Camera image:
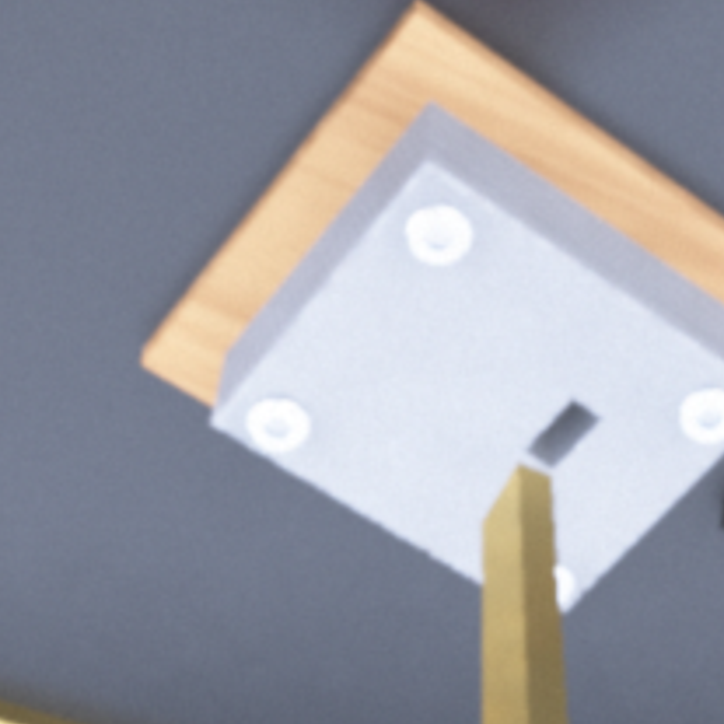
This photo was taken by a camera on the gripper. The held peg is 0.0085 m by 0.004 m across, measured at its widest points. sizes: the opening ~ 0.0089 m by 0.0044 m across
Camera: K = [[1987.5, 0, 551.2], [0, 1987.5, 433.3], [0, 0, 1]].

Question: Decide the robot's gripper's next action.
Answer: Twist the held peg 11° clockwise, as seen from its tail end. Move the held peg 5.3 mm right and 4.7 mm farther from the camera. Then push it straight in.
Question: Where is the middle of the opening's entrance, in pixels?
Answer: (563, 436)
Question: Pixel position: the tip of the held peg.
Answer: (516, 498)
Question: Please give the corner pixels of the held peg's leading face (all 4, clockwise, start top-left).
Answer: (517, 461), (552, 475), (515, 535), (481, 521)
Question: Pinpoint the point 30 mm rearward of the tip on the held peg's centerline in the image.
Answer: (523, 692)
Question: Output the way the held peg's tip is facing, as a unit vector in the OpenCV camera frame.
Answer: [-0.04, -0.56, 0.83]
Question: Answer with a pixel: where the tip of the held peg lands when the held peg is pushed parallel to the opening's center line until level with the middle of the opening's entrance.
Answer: (513, 403)
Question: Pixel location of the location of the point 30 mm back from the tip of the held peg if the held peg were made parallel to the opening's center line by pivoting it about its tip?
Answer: (521, 691)
